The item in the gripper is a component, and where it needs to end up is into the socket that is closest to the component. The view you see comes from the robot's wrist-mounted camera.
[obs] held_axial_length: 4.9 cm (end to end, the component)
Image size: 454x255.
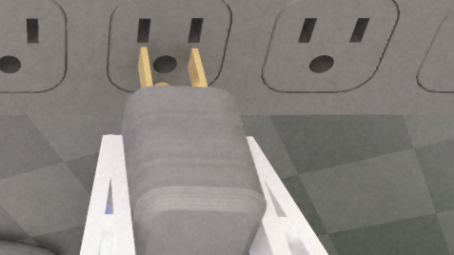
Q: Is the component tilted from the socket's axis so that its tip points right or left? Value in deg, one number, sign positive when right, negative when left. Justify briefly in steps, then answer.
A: Tip at (164, 71)
30 mm back along its center line: (181, 164)
If it were straight, that would be at (184, 163)
The difference has a component of 2.6 px left
At about 4.65 px/mm, that's 2.6 / 4.65 = 0.6 mm
Its rear end leans asin(0.6 / 30) = 1° that way, so its tip points right
=> +1
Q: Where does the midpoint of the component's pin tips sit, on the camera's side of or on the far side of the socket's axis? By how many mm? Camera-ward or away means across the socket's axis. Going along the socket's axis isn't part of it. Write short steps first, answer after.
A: Tip at (164, 71), socket at (167, 46)
Gap along the axis ≈ 0.7 mm
Pushed straight in, it lands at (164, 69)
Its miss has a component of 21.3 px away from the camera
Scale that way ≈ 2.95 px/mm
Offset = 21.3 / 2.95 = 7.2 mm
=> far side, 7.2 mm
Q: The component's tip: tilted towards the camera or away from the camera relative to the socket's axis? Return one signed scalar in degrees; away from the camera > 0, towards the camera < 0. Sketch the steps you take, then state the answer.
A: If it were straight, the component would be seen about 43° from end-on
It's seen about 44° from end-on
Its rear end leans 44 - 43 = 1° away from the camera, so its tip points towards the camera
=> -1
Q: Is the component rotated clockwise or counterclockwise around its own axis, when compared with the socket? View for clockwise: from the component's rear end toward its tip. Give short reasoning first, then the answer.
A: Across its tip, its midline runs from (136, 70) to (191, 72)
Matched to the socket, that would run from (136, 70) to (192, 71)
So it's rolled about 2° clockwise
=> clockwise
